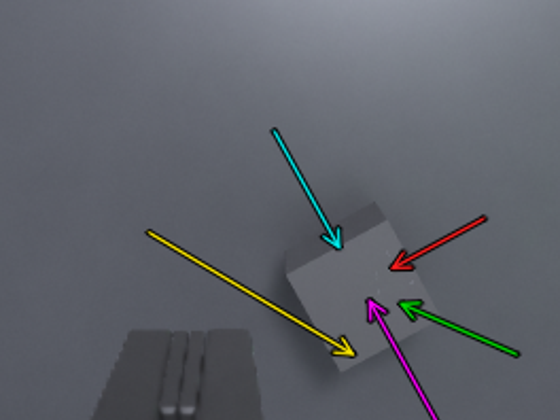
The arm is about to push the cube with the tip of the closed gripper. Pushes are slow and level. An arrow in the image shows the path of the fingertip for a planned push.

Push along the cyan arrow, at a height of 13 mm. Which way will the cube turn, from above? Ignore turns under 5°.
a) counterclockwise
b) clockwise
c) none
c
